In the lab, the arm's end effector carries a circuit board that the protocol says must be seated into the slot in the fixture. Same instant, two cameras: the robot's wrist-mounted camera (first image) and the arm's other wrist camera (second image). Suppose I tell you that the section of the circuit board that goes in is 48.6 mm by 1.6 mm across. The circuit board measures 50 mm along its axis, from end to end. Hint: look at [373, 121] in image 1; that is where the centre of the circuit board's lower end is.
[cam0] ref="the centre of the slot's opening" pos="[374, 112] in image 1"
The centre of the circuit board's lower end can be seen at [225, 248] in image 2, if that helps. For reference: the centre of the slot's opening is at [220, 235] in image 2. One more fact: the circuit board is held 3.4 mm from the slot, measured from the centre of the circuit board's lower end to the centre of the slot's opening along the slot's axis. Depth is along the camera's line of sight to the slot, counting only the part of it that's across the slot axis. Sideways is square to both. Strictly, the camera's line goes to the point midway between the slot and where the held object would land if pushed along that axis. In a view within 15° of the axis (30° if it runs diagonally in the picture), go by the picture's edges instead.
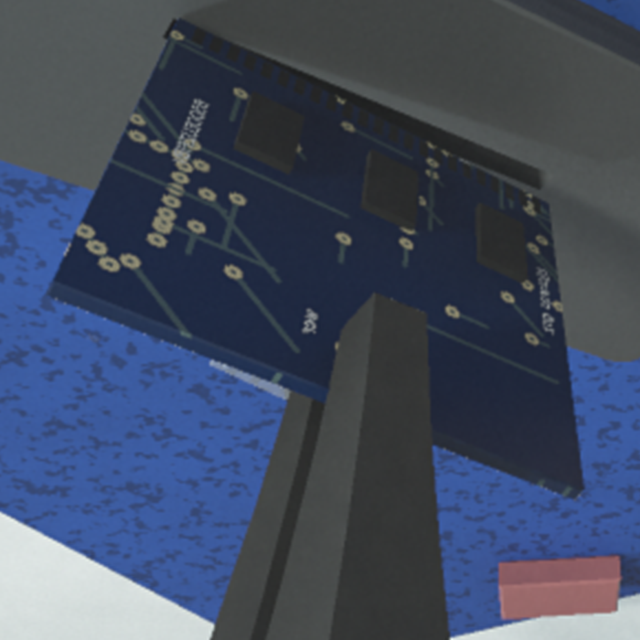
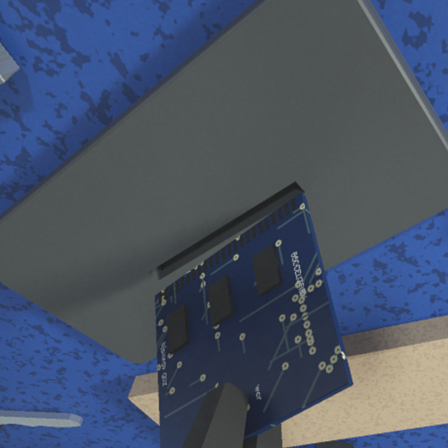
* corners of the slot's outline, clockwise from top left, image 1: [173, 18], [554, 175], [540, 190], [162, 37]
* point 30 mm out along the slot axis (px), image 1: [354, 313]
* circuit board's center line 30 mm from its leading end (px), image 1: [356, 266]
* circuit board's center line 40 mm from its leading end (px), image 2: [244, 392]
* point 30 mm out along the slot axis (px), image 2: [191, 325]
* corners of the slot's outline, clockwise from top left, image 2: [147, 272], [295, 181], [305, 192], [158, 280]
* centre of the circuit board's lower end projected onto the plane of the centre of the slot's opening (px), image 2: [228, 239]
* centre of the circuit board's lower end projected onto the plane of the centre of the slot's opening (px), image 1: [375, 100]
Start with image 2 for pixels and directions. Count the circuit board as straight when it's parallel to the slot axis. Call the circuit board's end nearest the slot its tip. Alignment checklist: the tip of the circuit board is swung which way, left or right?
left
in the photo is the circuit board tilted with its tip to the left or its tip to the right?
left
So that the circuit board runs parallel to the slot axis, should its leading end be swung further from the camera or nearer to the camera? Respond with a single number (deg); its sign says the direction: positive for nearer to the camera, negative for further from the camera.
-2
